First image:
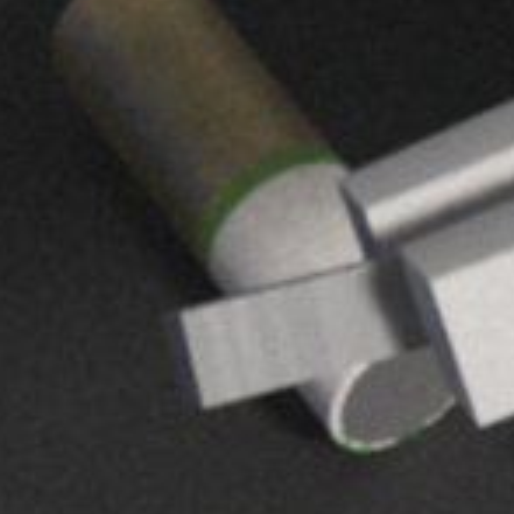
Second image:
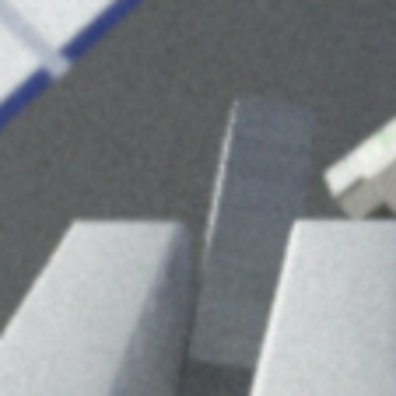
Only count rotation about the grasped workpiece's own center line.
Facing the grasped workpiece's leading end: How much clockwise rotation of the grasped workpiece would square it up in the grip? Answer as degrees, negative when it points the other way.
19

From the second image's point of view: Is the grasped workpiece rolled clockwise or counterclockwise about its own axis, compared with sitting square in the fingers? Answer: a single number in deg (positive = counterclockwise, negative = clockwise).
-19

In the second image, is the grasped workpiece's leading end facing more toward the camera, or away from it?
away
